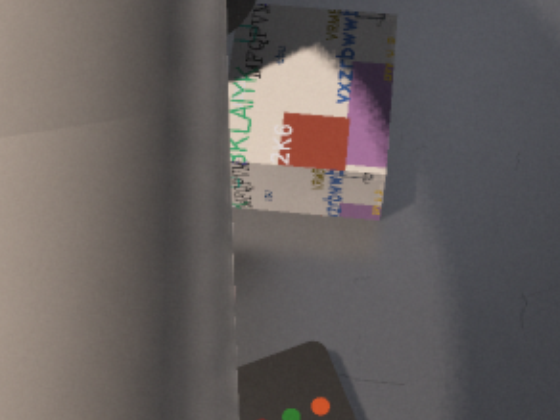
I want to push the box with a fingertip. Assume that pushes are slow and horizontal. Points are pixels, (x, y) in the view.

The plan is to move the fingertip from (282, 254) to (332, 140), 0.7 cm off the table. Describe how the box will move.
It slides, and turns counterclockwise by about 10° (seen from above).
